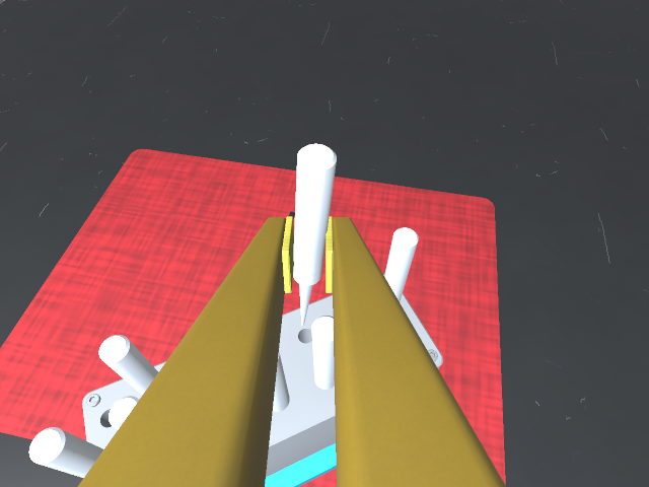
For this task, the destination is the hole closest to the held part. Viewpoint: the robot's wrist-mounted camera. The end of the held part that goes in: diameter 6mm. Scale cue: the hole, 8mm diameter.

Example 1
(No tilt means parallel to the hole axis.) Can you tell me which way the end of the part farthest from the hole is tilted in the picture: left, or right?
Right
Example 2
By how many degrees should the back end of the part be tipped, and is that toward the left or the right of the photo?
5°, toward the left.
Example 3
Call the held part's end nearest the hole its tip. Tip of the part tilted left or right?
Left
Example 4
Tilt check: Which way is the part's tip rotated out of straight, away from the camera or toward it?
The tip is rotated 2° toward the camera.
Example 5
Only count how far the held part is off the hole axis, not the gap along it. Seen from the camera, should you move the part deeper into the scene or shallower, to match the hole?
Deeper
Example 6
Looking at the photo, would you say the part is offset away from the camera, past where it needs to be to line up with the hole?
No
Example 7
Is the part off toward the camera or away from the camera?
toward the camera
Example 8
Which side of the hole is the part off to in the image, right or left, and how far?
Left, 1.1 mm
